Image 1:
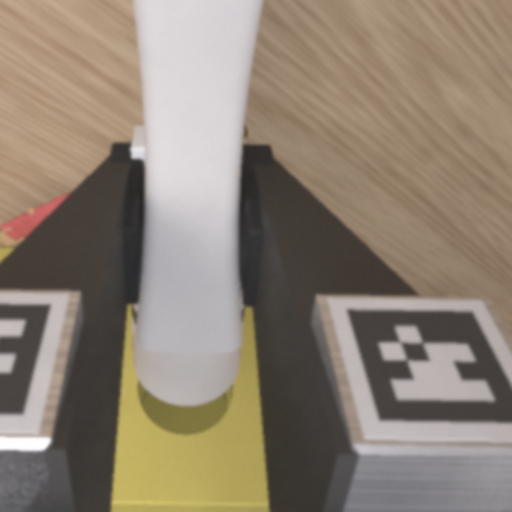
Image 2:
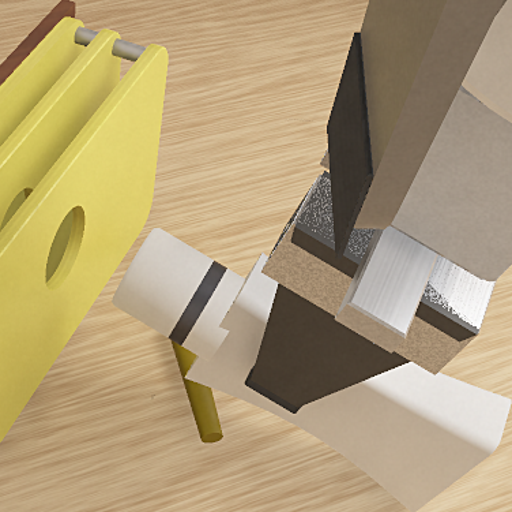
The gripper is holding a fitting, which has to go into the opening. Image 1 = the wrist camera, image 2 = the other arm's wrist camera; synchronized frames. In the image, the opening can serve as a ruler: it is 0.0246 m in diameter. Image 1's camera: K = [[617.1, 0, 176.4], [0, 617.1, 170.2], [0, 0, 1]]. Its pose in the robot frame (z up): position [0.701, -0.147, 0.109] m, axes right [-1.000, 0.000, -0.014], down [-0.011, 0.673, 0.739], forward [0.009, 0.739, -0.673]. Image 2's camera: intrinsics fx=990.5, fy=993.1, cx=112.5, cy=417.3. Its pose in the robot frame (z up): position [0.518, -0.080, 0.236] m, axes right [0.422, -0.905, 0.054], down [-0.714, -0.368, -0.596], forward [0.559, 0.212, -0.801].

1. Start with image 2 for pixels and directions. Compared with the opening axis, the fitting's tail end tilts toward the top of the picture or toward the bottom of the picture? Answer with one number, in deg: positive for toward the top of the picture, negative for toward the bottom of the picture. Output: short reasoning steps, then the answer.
Leading end at (133, 265)
50 mm back along its center line: (292, 359)
If it were straight, that would be at (308, 329)
The difference has a component of 33.8 px toward the bottom of the picture
At about 3.82 px/mm, that's 33.8 / 3.82 = 8.8 mm
Its tail end leans asin(8.8 / 50) = 10° that way, so its leading end points toward the top of the picture
Answer: -10
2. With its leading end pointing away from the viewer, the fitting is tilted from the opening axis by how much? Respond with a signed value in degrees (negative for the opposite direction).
-11
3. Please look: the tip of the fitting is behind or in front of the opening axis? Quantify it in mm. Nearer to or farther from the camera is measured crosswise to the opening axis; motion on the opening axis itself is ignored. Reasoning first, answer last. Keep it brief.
Image 2: leading end at (133, 265), opening at (65, 248)
Image 1: leading end at (186, 362), opening at (185, 386)
Let g be the gap along the axis, d the offset away from image 2's camera, and s the offset downward in image 2
s ≈ -2.2 mm
In image 2 it looks 18.6 mm out along the axis: 0.95 g + 0.31 d = 18.6
In image 1 it looks 0.1 mm across the axis (right is positive): -0.7 d + 0.71 s = 0.1
Solving: g = 20.4 mm, d = -2.4 mm
Answer: 2.4 mm in front
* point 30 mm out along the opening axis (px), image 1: (186, 329)
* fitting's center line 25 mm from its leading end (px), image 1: (188, 281)
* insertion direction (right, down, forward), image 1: [0.00, 0.67, 0.74]
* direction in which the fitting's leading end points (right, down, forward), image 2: [-0.86, -0.51, 0.01]
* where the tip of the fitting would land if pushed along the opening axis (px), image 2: (65, 240)
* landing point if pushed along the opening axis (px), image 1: (185, 398)
